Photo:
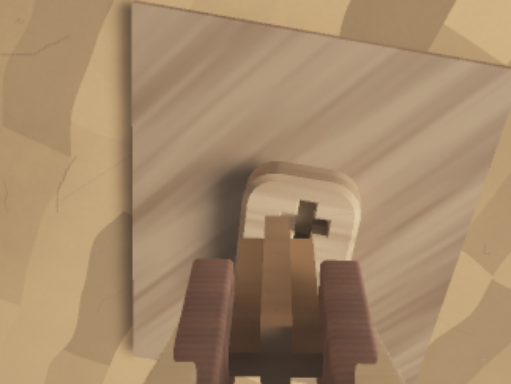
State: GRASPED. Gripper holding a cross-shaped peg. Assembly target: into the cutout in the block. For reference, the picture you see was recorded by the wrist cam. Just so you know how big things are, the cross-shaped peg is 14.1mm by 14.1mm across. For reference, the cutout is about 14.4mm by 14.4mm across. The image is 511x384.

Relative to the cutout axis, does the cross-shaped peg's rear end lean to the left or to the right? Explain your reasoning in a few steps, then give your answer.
Tip at (276, 249)
30 mm back along its center line: (276, 336)
If it were straight, that would be at (261, 335)
The difference has a component of 14.5 px to the right
At about 6.27 px/mm, that's 14.5 / 6.27 = 2.3 mm
Its rear end leans asin(2.3 / 30) = 4° that way, so its tip points to the left
Final answer: right
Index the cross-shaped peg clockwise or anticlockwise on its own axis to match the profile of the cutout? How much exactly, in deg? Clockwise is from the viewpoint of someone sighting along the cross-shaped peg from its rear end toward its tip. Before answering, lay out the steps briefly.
Across its tip, its midline runs from (241, 248) to (312, 249)
Matched to the cutout, that would run from (241, 244) to (312, 253)
So it's rolled about 7° anticlockwise
Final answer: 7° clockwise
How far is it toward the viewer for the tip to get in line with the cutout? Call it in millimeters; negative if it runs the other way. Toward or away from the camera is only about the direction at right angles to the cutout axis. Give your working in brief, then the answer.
Tip at (276, 249), cutout at (303, 225)
Gap along the axis ≈ 59.7 mm
Pushed straight in, it lands at (294, 148)
Its miss has a component of 74.2 px toward the viewer
Scale that way ≈ 3.39 px/mm
Offset = 74.2 / 3.39 = 21.9 mm
Final answer: -21.9
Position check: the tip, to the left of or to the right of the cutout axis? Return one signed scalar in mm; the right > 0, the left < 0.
-5.6
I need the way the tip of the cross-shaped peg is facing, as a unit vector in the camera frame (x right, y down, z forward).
[-0.01, -0.60, 0.80]
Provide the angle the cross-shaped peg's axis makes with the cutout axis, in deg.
4
